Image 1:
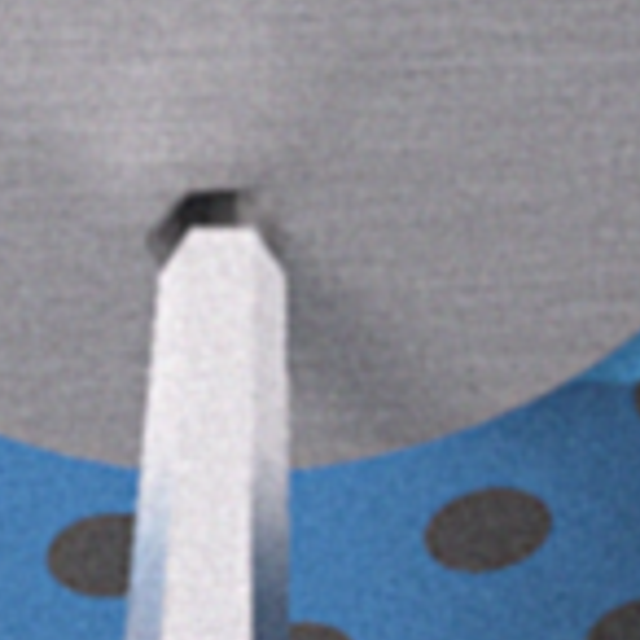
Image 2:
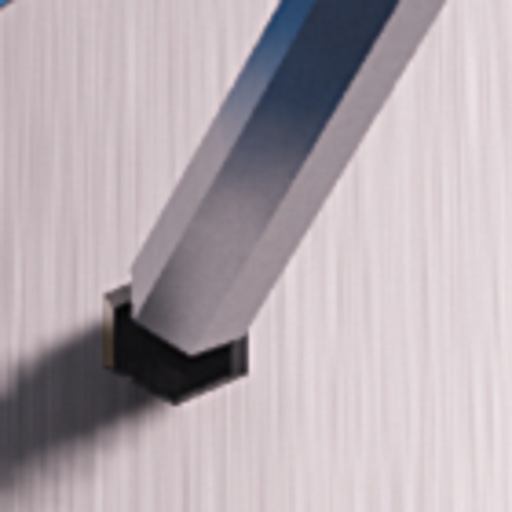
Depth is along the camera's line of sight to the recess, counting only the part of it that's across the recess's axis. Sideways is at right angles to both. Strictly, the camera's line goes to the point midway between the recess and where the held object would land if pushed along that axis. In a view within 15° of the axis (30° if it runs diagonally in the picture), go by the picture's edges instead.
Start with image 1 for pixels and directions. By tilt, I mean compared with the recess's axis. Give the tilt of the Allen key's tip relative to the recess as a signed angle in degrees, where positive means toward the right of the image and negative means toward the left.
+5°
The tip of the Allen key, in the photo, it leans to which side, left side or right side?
right
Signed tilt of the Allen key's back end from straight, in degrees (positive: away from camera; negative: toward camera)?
-11°
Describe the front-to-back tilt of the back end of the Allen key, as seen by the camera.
Leaning toward the camera
